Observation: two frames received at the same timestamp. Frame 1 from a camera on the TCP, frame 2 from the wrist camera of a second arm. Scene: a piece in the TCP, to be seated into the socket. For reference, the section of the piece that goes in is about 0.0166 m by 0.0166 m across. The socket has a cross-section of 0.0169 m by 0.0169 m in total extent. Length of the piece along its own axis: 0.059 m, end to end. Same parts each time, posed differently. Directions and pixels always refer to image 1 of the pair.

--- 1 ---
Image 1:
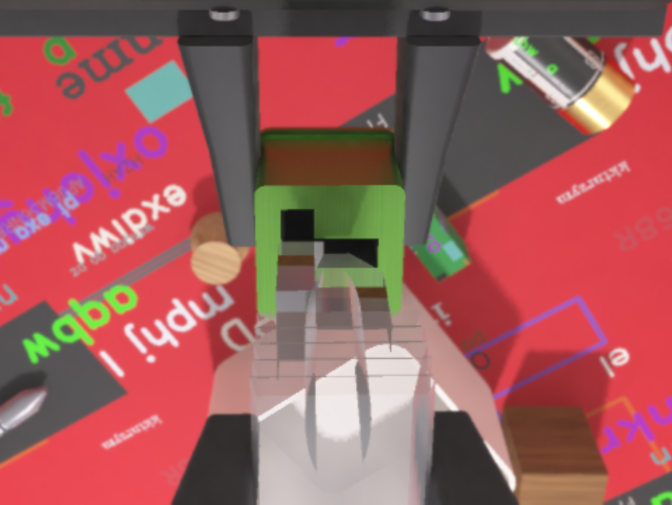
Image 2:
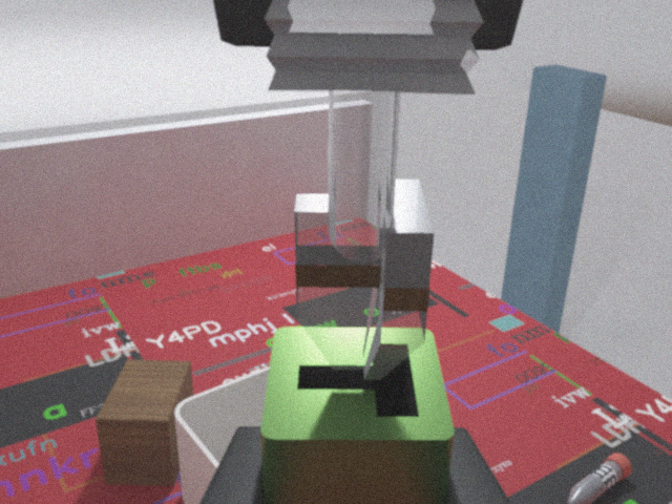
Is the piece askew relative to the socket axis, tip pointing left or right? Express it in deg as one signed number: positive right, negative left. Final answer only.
0

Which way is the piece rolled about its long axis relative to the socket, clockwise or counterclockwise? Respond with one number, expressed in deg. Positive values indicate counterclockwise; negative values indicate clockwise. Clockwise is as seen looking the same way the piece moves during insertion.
0

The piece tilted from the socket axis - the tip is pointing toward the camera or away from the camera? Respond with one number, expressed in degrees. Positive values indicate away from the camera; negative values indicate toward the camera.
0

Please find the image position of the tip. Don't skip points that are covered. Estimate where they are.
[330, 259]

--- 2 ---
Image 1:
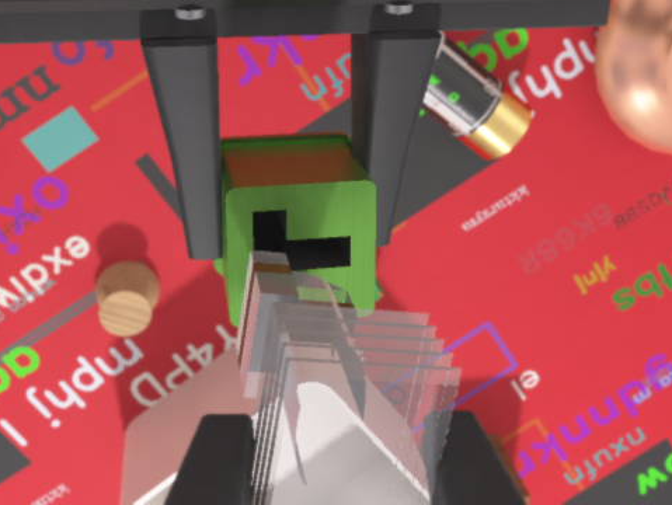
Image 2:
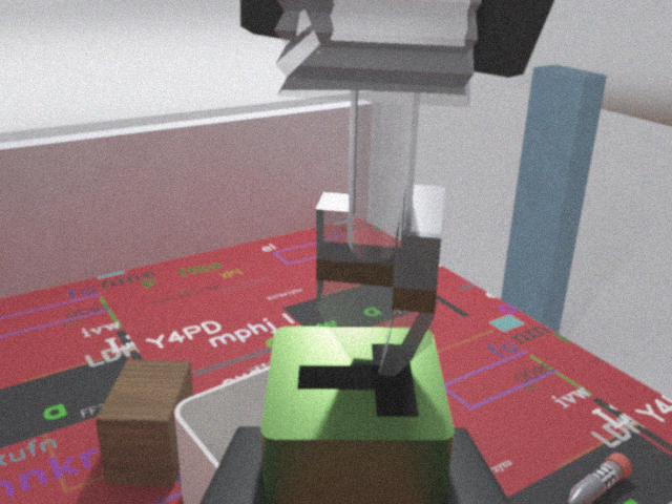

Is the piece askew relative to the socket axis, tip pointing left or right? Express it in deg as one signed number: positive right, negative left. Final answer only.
0

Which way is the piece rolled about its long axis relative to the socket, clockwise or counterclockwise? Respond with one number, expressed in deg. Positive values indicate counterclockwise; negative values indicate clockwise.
-10

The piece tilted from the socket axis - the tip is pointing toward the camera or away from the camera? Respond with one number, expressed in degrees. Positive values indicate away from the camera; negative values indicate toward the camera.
0

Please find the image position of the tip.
[286, 276]

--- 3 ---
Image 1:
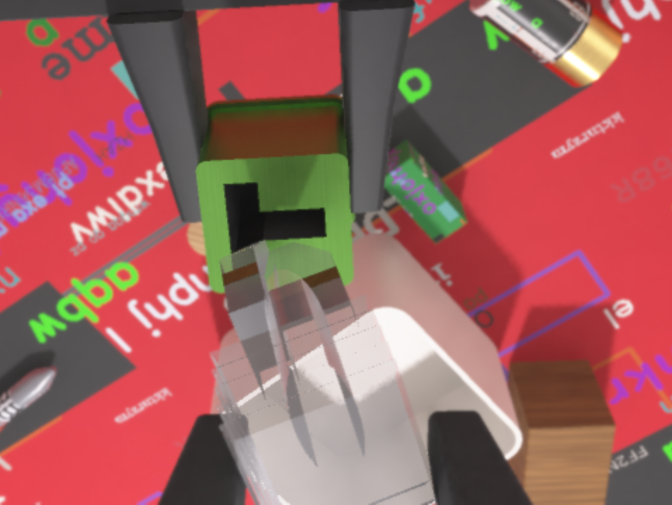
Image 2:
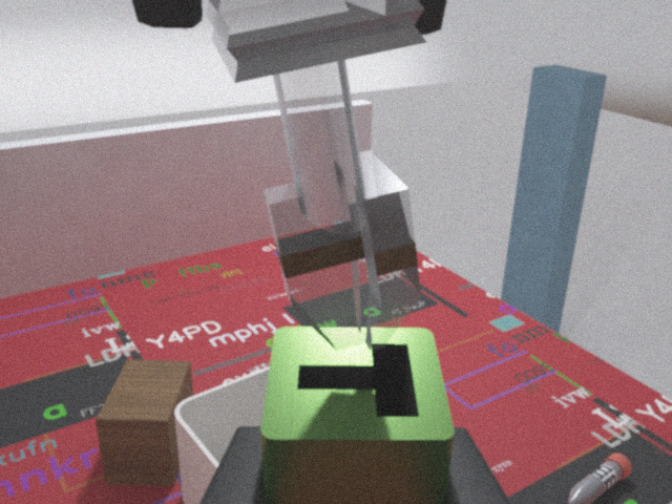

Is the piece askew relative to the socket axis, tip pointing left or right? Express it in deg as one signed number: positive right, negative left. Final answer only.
-10

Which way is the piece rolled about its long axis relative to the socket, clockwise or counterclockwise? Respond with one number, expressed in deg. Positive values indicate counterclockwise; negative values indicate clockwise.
14

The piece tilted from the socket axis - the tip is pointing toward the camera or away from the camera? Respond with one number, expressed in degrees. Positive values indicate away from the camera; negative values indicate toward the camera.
1

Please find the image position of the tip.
[277, 253]

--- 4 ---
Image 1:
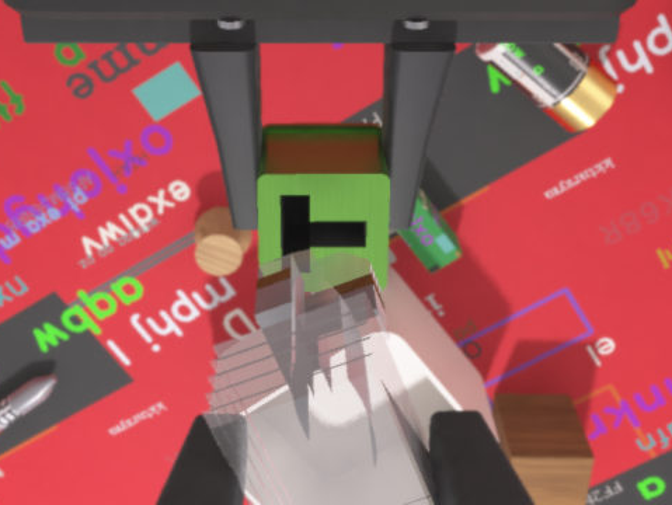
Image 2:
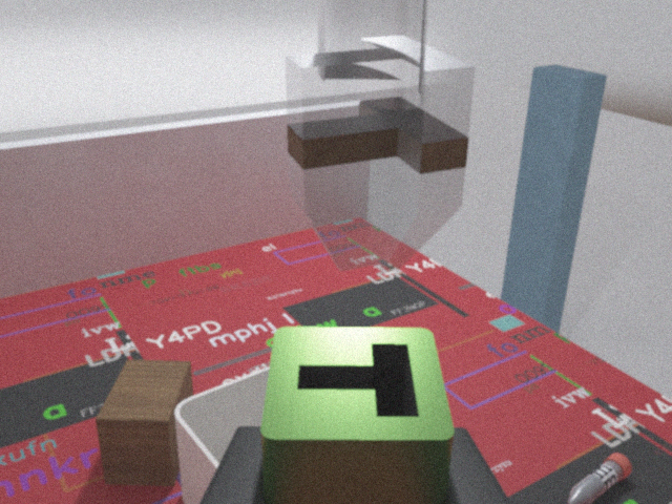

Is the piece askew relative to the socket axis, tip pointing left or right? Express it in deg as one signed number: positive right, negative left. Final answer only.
-1

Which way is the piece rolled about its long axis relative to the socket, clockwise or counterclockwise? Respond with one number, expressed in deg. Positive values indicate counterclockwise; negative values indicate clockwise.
21

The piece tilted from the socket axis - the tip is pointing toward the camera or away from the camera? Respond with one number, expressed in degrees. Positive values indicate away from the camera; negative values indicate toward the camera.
1

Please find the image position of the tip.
[324, 263]

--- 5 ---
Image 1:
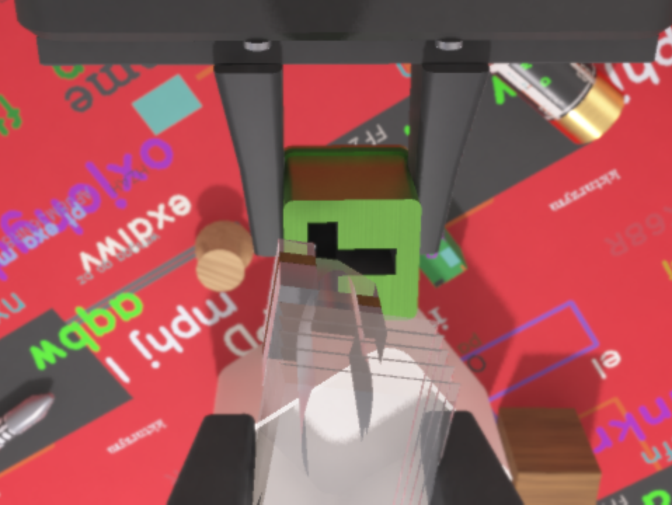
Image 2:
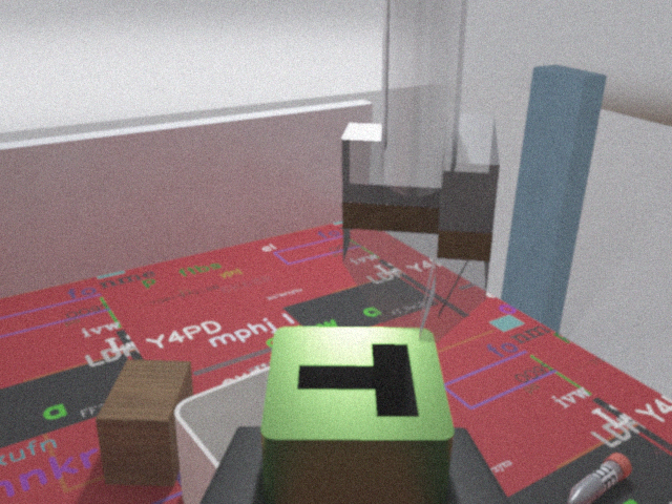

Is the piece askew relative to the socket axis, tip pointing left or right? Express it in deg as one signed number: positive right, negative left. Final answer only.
-2

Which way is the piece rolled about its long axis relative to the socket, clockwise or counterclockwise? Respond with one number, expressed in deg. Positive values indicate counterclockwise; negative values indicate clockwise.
-10

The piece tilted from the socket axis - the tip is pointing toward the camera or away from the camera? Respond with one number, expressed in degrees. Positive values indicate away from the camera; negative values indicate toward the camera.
1

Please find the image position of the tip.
[318, 263]

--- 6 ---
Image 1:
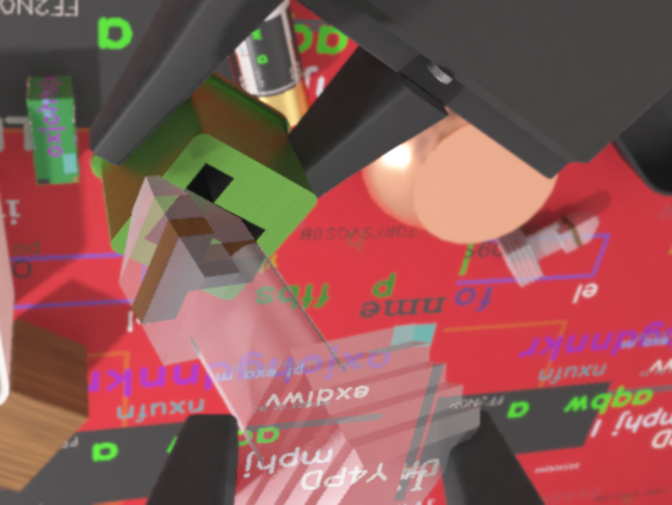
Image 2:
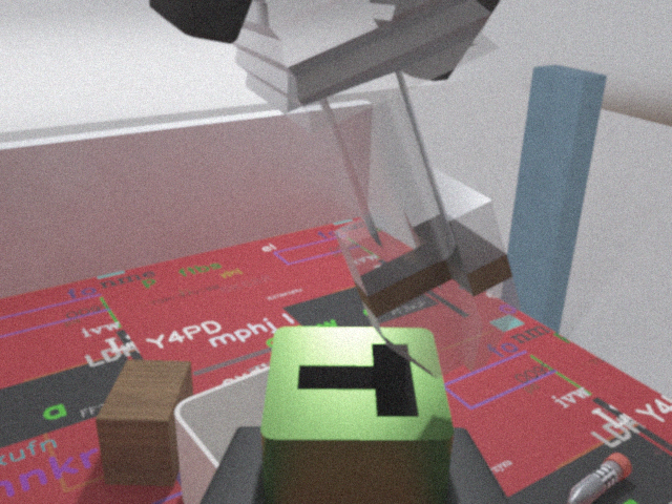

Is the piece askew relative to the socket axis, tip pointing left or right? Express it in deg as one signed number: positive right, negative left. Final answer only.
-14

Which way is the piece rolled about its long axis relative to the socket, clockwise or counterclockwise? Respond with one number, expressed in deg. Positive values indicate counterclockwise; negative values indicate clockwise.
19

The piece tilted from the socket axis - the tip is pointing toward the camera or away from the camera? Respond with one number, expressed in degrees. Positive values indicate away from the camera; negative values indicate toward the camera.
-15

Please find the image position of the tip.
[158, 191]
